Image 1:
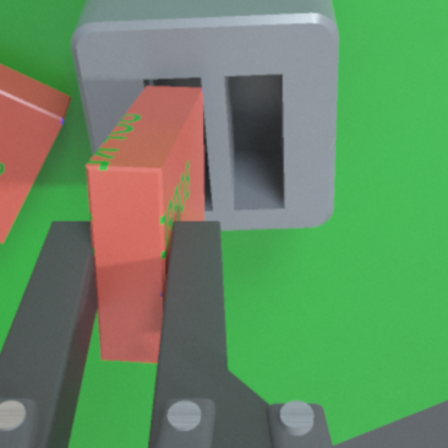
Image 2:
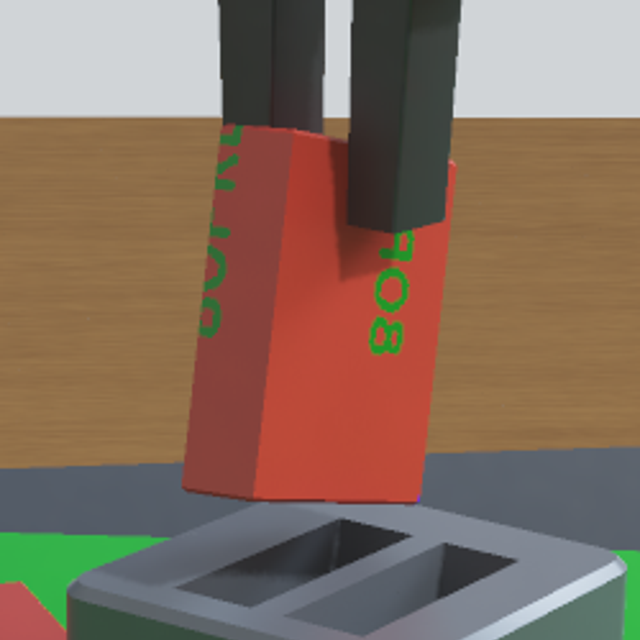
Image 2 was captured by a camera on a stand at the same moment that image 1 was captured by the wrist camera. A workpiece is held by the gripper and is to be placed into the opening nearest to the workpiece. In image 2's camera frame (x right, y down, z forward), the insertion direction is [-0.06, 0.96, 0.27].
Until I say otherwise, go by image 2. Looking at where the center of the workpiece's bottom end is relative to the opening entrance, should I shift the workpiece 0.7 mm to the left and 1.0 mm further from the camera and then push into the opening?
No. That move goes the wrong way. Swing the workpiece's back end 5 deg to the left and 14 deg nearer to the camera, pivoting on its leading end. Roll it 3 deg anticlockwise, as seen from its back end. Move the workpiece 0.7 mm to the left and 1.0 mm nearer to the camera. Then push it straight in.
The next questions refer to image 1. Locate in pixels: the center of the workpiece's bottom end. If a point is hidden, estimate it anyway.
(177, 166)
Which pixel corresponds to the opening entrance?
(180, 149)
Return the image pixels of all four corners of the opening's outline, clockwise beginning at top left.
(142, 79), (200, 77), (213, 211), (161, 212)
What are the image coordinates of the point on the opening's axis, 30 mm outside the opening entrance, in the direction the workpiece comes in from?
(170, 228)
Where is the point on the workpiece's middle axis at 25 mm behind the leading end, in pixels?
(157, 210)
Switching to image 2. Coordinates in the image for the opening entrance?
(297, 560)
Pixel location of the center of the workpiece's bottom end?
(304, 498)
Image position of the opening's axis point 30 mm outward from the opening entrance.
(301, 359)
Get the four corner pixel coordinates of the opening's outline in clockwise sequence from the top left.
(173, 588), (340, 518), (414, 535), (250, 608)
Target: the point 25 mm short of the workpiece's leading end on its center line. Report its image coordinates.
(323, 325)
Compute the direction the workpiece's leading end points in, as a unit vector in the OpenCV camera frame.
[-0.11, 0.99, 0.01]
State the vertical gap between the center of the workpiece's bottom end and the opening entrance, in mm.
9.1
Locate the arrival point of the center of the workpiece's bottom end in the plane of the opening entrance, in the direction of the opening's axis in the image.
(303, 558)
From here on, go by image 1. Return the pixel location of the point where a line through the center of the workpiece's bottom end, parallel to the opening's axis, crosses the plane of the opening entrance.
(179, 145)
